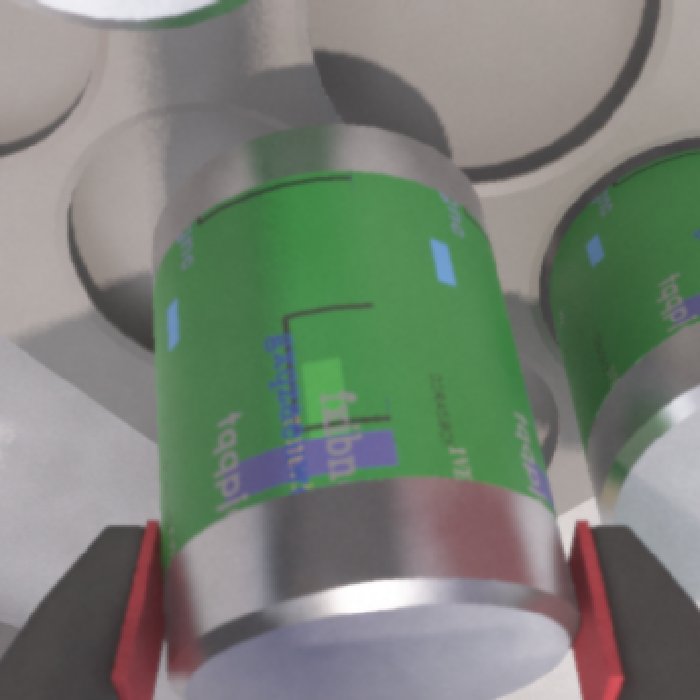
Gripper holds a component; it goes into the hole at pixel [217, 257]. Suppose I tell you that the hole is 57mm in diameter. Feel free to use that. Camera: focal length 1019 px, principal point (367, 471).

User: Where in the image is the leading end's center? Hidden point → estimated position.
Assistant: (319, 244)

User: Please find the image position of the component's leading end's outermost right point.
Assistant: (464, 248)

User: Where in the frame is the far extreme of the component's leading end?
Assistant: (294, 335)

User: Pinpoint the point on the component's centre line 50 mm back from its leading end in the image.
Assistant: (357, 521)

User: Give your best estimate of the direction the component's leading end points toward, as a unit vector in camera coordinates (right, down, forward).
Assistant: [-0.13, -0.87, 0.48]

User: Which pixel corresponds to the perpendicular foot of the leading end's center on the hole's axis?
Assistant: (201, 335)

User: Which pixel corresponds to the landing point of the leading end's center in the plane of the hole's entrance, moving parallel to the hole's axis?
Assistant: (324, 170)

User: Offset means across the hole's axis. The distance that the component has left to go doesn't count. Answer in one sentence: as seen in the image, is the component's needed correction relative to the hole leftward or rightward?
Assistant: Its needed correction is leftward.

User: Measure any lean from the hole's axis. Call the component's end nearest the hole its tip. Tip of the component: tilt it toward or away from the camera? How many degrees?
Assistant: Away, 16°

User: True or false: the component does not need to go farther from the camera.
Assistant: False

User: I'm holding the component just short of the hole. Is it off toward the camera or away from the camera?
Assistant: It's off toward the camera.

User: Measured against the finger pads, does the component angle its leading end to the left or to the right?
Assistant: Left

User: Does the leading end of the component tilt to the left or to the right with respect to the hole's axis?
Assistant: Left

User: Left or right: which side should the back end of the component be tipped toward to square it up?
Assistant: Left
